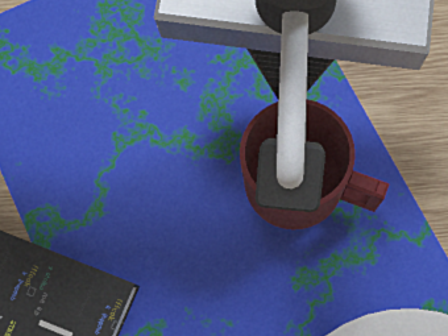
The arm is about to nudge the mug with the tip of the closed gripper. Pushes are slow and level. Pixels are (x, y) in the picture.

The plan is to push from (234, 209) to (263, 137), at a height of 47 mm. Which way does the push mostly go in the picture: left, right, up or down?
up

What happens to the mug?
It slides, and turns clockwise by about 40° (seen from above).
